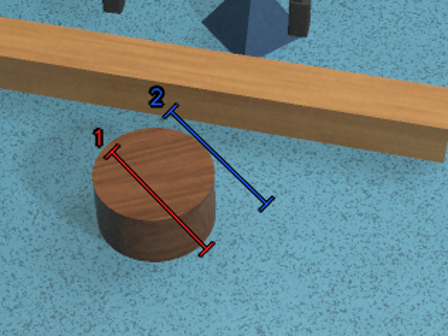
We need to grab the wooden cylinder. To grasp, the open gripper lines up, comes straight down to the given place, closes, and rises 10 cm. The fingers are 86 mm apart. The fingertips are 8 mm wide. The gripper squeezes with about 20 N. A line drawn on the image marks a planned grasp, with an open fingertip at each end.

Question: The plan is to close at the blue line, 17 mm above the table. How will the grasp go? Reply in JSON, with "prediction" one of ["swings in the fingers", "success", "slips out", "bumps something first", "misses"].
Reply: {"prediction": "misses"}
